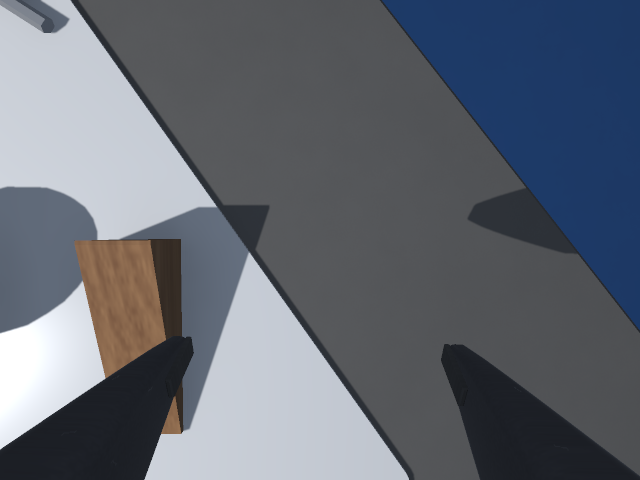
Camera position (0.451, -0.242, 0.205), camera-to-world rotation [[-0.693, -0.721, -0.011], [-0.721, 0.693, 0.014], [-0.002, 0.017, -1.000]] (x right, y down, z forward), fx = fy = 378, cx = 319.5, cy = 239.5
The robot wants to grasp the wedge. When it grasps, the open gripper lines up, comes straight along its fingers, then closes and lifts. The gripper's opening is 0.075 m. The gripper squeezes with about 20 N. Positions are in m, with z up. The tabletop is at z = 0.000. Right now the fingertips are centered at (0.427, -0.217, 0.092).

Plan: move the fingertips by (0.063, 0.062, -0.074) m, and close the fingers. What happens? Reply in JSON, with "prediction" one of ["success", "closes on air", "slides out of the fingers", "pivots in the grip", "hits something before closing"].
{"prediction": "success"}

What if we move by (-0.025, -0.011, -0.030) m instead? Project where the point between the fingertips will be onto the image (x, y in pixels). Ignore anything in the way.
(385, 352)

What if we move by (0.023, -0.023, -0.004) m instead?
(320, 240)
